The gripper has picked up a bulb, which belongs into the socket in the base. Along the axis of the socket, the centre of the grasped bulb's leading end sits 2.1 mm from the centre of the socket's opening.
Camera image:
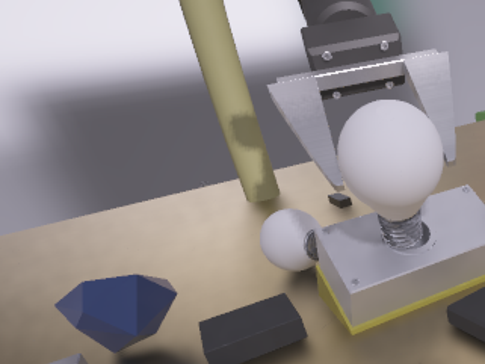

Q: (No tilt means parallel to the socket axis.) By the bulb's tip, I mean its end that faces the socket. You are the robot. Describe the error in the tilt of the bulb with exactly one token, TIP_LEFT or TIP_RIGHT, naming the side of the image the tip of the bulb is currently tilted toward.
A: TIP_RIGHT
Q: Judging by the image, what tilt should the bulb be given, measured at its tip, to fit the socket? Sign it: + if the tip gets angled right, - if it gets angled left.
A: -9°
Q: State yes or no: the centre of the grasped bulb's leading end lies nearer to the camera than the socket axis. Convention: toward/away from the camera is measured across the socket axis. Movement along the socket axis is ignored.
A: yes
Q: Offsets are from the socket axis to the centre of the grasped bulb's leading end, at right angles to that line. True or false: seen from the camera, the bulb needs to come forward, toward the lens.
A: False
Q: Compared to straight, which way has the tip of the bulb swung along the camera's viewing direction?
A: Away from the camera
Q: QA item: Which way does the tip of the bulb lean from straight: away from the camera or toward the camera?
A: The tip leans 3° away from the camera.
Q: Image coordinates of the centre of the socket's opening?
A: (408, 232)
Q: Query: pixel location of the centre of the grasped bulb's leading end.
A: (402, 233)
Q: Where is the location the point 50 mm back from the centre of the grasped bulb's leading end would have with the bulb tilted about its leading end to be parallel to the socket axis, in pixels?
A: (408, 168)
